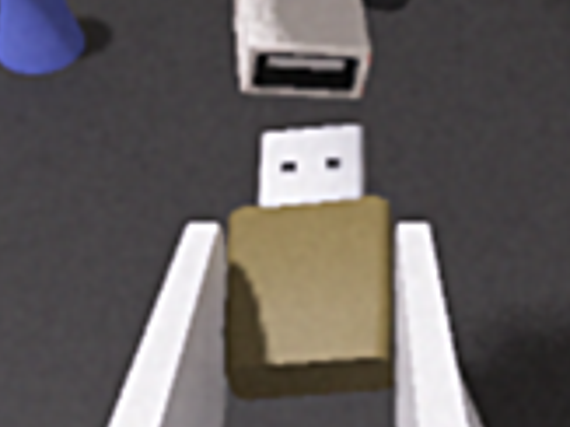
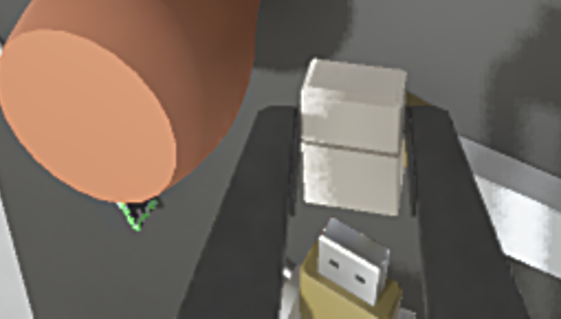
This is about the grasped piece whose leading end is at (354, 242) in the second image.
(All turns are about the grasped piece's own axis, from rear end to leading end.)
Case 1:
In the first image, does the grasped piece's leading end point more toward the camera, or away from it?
away

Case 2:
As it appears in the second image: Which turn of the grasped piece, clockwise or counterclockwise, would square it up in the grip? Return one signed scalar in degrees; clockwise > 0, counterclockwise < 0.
-8

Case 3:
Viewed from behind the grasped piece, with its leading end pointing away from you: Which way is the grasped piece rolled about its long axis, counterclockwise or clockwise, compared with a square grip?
counterclockwise
